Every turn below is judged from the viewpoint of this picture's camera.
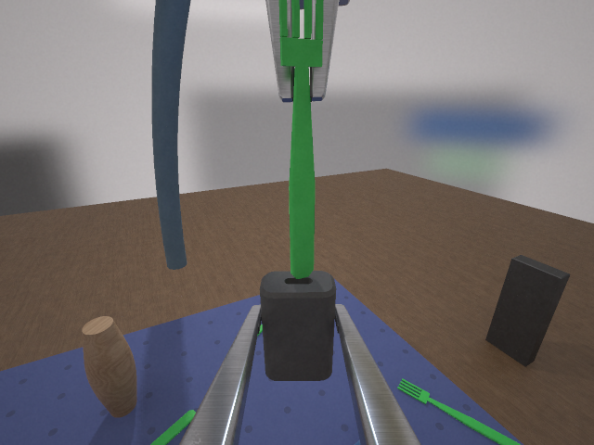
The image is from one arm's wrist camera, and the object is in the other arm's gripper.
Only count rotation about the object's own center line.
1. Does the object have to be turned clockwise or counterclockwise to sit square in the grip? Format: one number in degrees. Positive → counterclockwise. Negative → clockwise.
-29
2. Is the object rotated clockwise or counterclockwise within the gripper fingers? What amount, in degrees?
29 deg counterclockwise
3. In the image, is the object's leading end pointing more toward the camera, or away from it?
away
